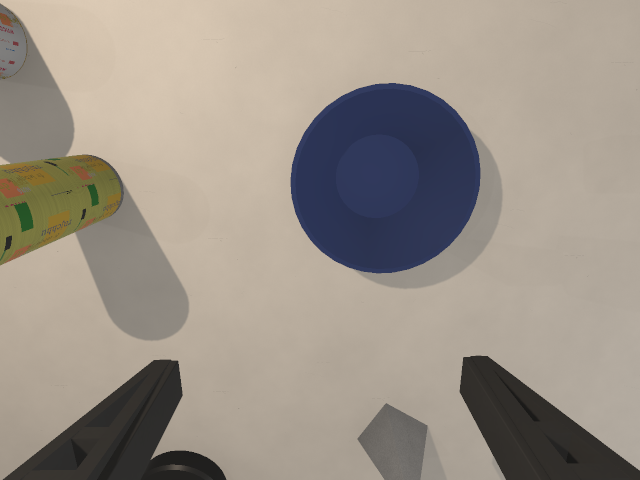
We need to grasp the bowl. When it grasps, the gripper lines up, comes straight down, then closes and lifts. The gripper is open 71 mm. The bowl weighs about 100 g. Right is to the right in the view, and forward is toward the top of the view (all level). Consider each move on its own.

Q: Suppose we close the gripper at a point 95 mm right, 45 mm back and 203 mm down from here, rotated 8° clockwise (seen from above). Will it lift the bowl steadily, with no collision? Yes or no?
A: No

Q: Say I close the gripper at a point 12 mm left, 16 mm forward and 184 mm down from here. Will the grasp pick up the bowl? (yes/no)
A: no

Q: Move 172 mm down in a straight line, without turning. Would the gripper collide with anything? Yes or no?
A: No

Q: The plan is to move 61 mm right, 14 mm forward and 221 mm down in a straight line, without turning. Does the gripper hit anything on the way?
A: Yes

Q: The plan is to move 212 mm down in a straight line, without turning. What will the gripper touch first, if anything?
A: Nothing
